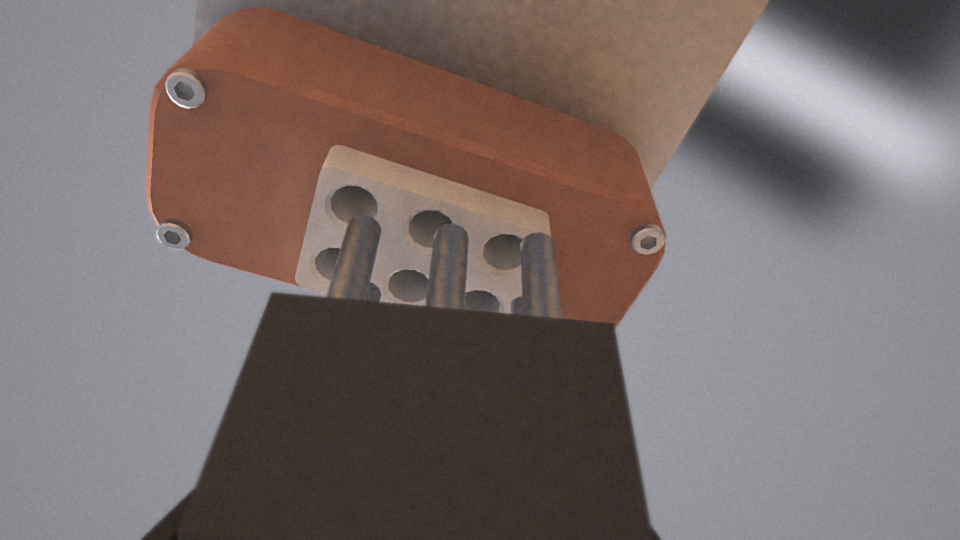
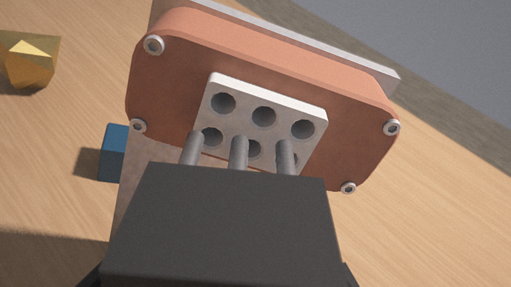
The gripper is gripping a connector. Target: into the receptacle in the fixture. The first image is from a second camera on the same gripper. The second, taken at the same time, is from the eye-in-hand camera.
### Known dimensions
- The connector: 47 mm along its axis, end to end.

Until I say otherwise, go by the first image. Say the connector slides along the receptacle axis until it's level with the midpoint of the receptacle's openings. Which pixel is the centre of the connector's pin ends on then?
[451, 242]

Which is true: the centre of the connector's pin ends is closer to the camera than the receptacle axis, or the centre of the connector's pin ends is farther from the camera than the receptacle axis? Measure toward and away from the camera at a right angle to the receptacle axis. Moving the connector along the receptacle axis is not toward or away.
Closer

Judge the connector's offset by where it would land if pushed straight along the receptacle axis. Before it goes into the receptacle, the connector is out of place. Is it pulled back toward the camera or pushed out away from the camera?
Pulled back

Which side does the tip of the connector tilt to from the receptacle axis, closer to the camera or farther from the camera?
Closer

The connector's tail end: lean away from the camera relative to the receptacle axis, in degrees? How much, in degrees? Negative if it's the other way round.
+2

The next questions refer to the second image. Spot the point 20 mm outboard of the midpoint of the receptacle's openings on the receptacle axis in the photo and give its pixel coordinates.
[255, 181]

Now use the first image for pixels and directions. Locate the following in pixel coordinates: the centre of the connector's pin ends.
[448, 270]

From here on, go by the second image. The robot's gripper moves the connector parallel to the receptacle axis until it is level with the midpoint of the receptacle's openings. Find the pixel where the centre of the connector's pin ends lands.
[239, 145]

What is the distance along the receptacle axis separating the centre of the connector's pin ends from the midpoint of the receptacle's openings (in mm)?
6.8 mm

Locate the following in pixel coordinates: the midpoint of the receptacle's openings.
[256, 134]

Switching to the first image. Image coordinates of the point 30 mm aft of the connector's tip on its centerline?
[431, 450]

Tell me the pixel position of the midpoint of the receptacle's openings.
[419, 261]

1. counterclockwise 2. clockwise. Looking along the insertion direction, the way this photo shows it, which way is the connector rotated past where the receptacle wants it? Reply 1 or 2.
1

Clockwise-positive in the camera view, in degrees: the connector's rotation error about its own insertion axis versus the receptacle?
-14°

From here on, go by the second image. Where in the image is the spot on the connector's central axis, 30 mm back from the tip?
[229, 244]

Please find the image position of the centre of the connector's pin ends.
[238, 159]

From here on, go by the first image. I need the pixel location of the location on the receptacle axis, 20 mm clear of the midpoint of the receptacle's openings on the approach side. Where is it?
[405, 354]

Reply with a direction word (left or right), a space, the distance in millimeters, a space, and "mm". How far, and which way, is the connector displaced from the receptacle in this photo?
right 4.4 mm

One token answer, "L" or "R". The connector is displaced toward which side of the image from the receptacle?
R
